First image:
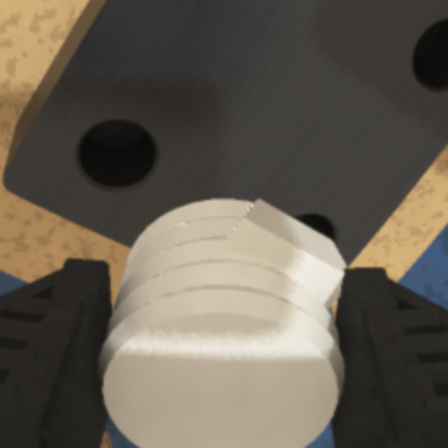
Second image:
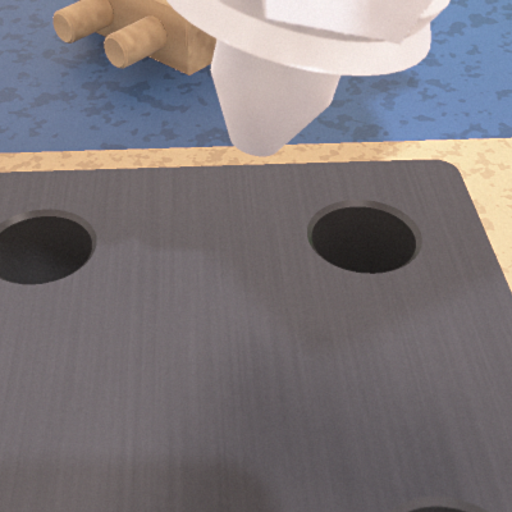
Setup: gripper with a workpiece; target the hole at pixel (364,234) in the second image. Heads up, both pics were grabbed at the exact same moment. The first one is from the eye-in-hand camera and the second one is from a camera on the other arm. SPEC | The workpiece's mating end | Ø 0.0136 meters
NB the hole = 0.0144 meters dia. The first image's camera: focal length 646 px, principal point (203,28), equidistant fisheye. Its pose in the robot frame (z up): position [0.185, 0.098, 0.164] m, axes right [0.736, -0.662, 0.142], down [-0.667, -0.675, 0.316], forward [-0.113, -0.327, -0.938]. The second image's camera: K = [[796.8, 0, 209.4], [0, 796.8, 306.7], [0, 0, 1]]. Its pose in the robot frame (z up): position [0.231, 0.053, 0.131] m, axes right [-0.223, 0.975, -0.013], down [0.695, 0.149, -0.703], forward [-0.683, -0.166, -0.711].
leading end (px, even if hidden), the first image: (226,228)
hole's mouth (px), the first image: (117,157)
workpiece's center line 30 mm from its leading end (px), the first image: (222,346)
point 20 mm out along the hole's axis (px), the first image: (120,218)
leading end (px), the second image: (254,142)
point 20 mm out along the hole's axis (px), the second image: (384,107)
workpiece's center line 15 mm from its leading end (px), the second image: (290,18)
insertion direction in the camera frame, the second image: [0.01, 0.70, 0.71]
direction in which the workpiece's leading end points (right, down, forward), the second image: [-0.21, 0.70, 0.68]
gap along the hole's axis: 20 mm
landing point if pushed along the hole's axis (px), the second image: (250,270)
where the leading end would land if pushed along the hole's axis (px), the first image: (208,167)

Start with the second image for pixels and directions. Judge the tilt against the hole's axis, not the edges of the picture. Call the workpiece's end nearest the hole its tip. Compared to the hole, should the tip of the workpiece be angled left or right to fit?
Right.

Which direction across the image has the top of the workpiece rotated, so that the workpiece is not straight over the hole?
Right

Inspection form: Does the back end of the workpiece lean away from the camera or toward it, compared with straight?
The back end leans 3.0° away from the camera.

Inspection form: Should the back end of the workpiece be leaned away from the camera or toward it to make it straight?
The back end should be leaned 3.0° toward the camera.

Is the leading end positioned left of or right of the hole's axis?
left

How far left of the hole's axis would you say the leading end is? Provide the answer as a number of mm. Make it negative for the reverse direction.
15

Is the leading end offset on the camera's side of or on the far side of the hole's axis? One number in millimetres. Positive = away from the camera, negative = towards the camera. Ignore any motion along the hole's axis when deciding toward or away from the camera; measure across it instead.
-9

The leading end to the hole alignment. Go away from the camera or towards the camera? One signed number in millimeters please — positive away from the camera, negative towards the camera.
9

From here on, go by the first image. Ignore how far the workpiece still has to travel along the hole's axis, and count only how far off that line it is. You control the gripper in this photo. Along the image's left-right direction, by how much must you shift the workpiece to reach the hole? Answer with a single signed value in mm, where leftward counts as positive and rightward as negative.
+17 mm

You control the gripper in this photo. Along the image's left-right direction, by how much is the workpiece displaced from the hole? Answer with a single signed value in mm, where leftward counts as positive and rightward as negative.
-17 mm
